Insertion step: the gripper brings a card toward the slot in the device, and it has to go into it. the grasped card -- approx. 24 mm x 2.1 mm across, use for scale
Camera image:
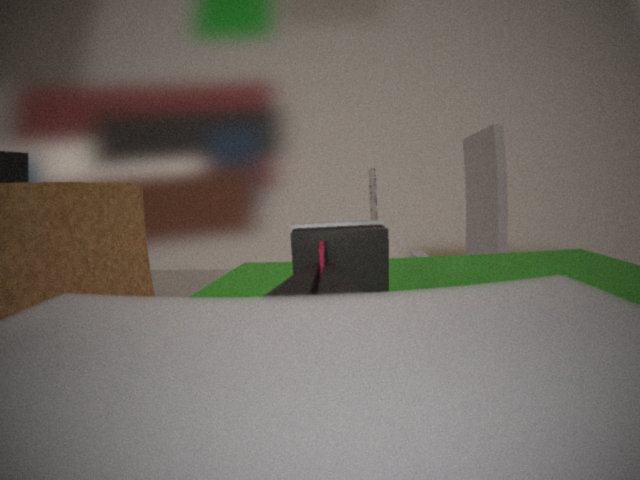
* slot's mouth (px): [326, 259]
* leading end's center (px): [322, 260]
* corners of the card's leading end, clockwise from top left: [320, 241], [323, 241], [325, 279], [322, 280]
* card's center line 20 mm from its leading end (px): [322, 268]
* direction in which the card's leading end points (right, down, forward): [0.00, -0.15, 0.99]
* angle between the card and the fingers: 1°

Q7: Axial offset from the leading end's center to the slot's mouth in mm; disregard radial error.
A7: Hard to tell when looking along the axis: about 5 to 26 mm. A side view would help.
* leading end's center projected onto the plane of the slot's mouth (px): [322, 258]
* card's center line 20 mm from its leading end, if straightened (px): [322, 268]
